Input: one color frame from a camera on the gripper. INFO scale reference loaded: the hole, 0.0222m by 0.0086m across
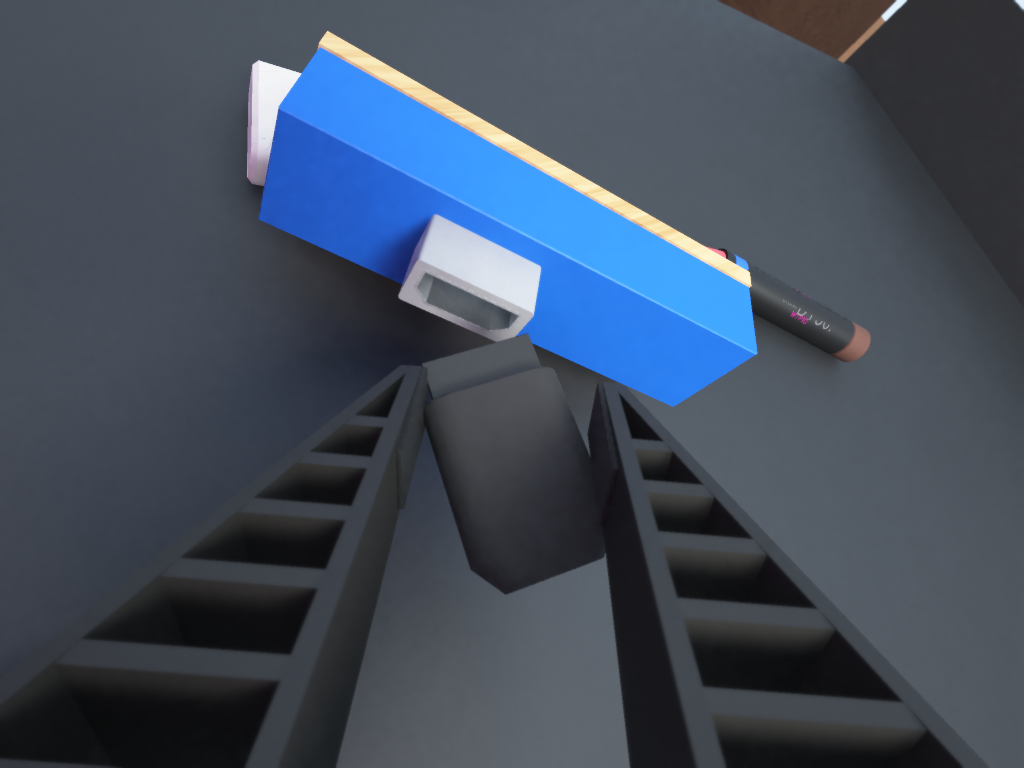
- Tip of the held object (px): [475, 356]
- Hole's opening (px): [465, 305]
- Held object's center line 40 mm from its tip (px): [545, 549]
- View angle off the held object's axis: 67 deg
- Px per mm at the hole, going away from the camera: 3.0
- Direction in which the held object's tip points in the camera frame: [-0.34, -0.88, 0.33]
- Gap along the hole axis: 14.2 mm
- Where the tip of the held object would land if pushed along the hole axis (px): [487, 305]
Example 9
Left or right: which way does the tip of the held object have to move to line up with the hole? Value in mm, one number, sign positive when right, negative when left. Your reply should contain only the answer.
-4.5
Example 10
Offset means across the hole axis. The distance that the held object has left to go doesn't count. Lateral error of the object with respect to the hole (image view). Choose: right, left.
Right
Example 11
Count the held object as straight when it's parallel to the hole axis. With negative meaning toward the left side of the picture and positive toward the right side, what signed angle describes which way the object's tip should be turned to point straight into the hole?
+30°
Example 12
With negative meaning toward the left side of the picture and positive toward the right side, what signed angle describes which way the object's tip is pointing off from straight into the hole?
-30°
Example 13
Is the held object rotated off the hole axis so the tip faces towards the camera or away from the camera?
Towards
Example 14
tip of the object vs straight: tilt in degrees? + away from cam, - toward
-9°
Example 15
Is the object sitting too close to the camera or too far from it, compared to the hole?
Too close
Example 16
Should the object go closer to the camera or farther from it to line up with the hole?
Farther
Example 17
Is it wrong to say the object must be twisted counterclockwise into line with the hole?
Yes
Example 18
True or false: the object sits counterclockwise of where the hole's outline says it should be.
True.
